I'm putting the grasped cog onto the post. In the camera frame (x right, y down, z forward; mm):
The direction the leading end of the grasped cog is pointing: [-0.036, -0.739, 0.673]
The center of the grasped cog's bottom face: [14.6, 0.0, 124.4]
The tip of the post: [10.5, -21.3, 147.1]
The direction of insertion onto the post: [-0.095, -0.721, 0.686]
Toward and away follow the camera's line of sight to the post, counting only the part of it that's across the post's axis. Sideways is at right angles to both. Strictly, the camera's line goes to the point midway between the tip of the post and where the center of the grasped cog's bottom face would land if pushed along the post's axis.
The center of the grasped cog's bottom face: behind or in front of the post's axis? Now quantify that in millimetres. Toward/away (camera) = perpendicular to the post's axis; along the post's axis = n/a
1.4 mm in front
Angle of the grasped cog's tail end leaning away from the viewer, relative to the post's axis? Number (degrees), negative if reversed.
0
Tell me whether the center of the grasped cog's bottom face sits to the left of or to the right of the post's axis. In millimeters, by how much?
1.5 mm right
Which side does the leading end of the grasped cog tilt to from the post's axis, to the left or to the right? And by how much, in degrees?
4° right
